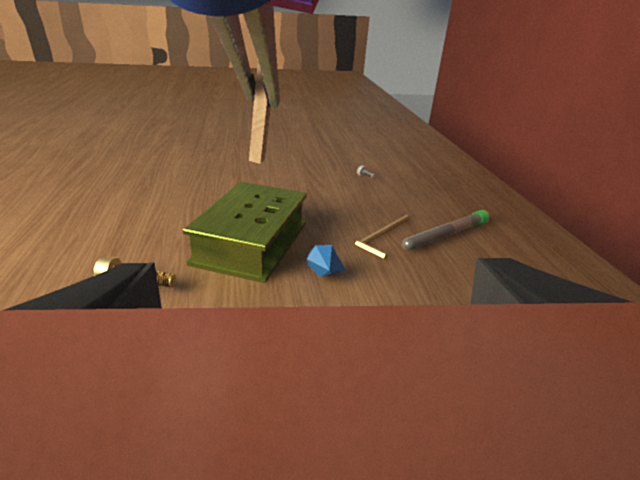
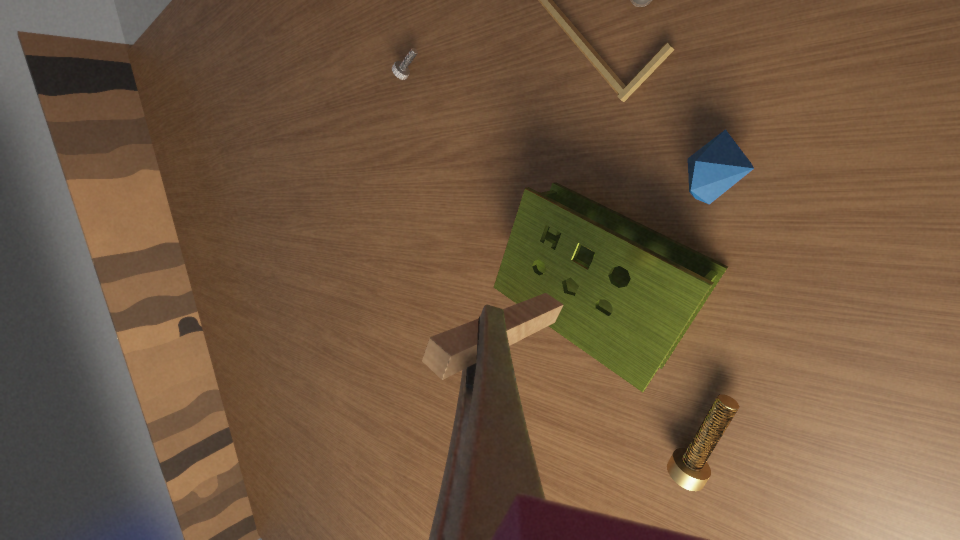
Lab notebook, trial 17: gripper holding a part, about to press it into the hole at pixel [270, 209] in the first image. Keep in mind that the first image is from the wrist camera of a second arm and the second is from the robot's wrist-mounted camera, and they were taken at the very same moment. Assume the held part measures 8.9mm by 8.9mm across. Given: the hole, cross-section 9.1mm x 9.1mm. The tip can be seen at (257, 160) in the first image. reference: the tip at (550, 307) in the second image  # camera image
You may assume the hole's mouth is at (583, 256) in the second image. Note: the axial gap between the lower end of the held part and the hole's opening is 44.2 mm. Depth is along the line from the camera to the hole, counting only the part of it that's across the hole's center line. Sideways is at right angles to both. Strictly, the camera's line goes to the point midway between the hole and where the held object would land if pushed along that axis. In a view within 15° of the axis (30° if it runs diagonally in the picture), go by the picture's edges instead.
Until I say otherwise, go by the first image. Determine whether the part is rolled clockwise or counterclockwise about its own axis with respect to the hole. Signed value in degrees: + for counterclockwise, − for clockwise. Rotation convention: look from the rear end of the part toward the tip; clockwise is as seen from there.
0
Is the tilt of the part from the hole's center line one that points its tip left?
yes
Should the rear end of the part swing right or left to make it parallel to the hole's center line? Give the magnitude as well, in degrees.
6° left
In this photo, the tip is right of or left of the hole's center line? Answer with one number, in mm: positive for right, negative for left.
-10.3
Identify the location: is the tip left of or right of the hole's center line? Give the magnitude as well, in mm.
10.3 mm left
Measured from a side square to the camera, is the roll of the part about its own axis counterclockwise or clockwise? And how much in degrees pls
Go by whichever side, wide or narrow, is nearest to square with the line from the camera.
Can't tell exactly from this view: probably between 54° clockwise and 15° clockwise. I'd look again from closer, or from another side.
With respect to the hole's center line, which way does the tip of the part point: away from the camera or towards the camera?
away
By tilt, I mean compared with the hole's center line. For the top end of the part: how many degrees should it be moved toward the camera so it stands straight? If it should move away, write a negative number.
-2°
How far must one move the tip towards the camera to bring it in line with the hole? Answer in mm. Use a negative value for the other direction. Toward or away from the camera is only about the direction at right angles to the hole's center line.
-8.4
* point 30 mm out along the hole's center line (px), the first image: (270, 174)
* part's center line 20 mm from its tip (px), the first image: (259, 133)
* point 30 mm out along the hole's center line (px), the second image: (550, 271)
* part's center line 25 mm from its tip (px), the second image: (516, 322)
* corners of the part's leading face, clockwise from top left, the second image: (546, 292), (563, 304), (555, 322), (537, 310)
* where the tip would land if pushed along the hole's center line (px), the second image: (598, 279)
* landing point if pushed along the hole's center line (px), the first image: (257, 214)
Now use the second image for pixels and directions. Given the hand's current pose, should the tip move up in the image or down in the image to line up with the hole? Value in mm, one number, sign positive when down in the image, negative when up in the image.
-13.2
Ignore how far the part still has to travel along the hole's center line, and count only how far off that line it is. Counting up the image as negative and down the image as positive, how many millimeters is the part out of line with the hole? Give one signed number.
+13.2 mm
